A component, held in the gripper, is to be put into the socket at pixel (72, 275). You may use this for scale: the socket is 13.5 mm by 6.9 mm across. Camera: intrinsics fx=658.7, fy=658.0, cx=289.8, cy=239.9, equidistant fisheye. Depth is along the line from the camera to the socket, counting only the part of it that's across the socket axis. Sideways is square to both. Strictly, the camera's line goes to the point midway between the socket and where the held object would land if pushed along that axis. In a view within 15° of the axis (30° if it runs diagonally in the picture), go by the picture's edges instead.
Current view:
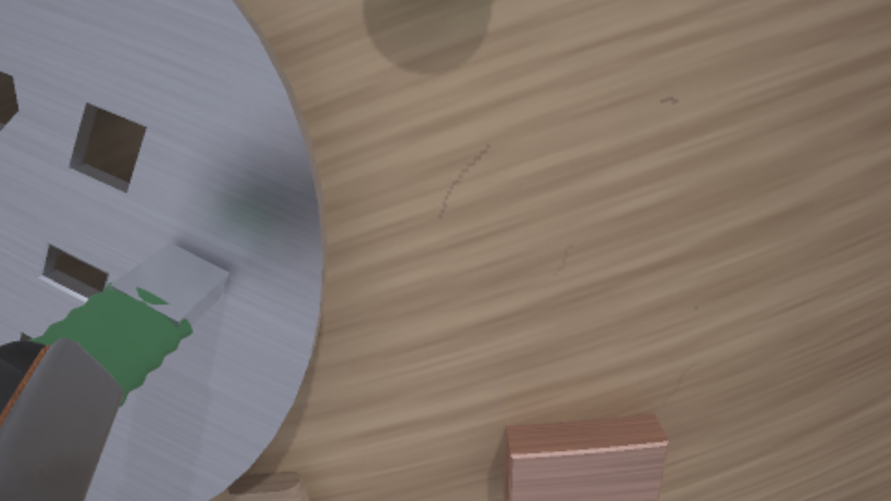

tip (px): (195, 269)
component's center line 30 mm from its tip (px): (106, 345)
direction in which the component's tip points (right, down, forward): [0.29, -0.31, 0.91]
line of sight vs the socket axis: 37°
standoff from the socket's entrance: 1 mm
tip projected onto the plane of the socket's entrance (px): (198, 267)
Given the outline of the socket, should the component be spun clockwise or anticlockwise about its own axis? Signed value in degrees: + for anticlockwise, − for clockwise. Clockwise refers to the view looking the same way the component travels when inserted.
1
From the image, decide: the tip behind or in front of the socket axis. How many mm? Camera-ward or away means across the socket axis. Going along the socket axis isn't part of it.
in front, 23 mm
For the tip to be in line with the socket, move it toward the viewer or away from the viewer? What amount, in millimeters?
away, 23 mm
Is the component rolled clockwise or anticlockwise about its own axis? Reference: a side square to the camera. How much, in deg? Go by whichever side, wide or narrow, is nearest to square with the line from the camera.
anticlockwise, 27°
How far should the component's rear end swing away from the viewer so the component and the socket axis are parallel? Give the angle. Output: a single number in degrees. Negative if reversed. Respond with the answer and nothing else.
-5
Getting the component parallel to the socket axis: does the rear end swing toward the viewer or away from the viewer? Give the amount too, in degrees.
toward, 5°
